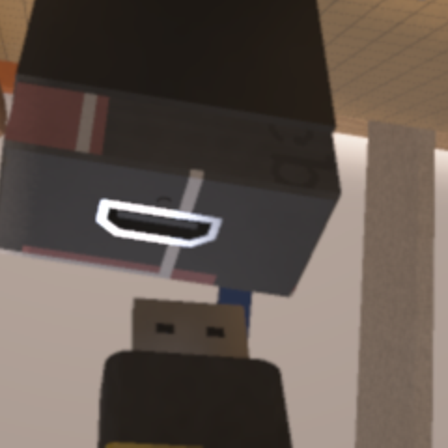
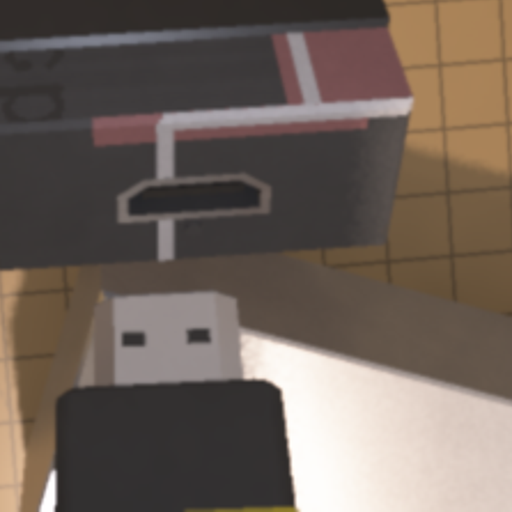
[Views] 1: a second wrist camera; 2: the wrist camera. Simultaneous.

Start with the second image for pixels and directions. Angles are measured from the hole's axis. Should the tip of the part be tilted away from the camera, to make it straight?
Yes
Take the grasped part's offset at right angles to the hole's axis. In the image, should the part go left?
No
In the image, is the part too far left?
Yes
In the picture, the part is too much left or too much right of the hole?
Too much left
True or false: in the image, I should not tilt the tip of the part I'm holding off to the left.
False
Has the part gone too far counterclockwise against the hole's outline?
Yes
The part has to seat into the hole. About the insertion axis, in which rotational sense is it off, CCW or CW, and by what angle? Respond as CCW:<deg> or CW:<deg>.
CCW:3
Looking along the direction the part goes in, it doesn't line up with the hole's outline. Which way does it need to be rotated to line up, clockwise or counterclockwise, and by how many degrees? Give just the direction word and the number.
clockwise 3
